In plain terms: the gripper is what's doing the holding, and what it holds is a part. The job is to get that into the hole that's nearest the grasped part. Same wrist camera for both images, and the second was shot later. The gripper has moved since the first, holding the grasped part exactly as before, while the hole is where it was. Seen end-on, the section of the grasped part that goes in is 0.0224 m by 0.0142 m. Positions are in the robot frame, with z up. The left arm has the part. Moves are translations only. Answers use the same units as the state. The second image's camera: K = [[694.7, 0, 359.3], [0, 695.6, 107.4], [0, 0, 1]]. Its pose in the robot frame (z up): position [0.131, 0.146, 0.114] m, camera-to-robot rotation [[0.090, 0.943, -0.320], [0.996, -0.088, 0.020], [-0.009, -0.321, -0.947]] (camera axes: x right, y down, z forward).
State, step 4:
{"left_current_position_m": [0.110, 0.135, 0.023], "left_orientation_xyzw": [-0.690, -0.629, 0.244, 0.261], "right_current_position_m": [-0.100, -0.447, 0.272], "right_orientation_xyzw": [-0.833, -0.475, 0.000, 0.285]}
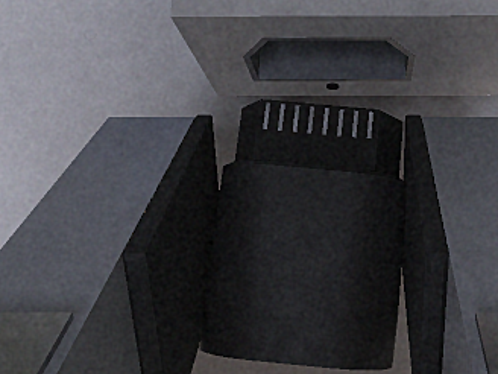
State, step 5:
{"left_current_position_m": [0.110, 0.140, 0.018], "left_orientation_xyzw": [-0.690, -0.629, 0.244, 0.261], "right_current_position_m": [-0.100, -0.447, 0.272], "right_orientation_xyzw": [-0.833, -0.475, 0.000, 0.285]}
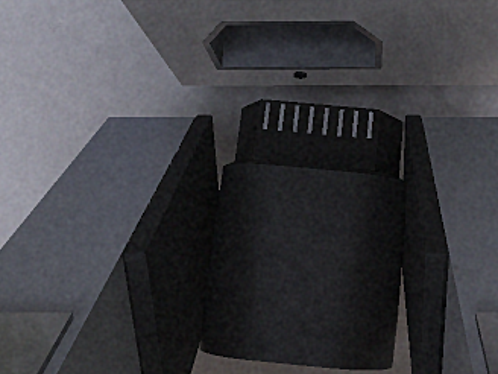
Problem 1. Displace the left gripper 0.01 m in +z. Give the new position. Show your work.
Now at [0.110, 0.140, 0.018]
Move by [0.000, 0.000, 0.010]
x: 0.110 + 0.000 = 0.110
y: 0.140 + 0.000 = 0.140
z: 0.018 + 0.010 = 0.028
Answer: [0.110, 0.140, 0.028]

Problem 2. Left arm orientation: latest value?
[-0.690, -0.629, 0.244, 0.261]
